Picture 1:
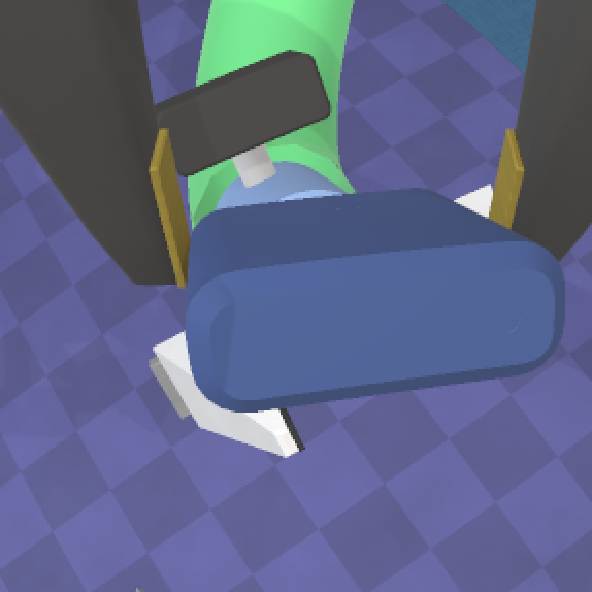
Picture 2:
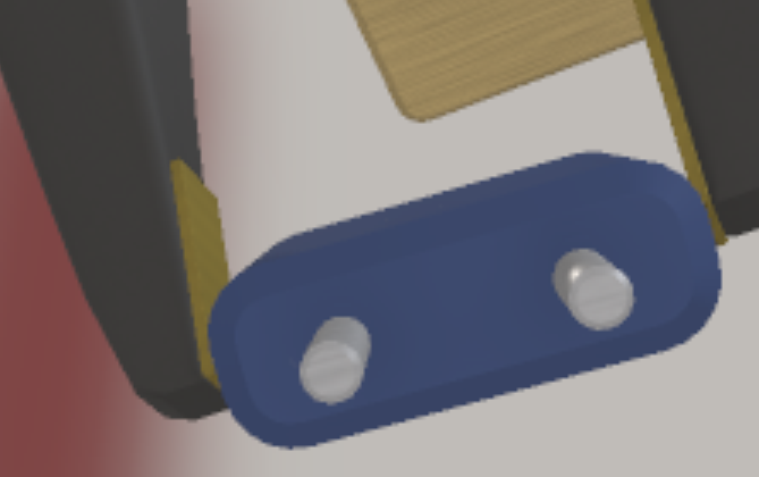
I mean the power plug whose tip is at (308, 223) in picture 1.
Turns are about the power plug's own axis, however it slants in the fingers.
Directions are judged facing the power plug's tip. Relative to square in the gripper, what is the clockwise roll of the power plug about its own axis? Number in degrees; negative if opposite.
4

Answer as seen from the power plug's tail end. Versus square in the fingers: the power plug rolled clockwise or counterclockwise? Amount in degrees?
4 degrees counterclockwise

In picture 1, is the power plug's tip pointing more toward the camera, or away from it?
Away

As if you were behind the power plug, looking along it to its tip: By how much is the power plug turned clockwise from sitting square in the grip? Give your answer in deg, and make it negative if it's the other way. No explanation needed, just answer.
-4
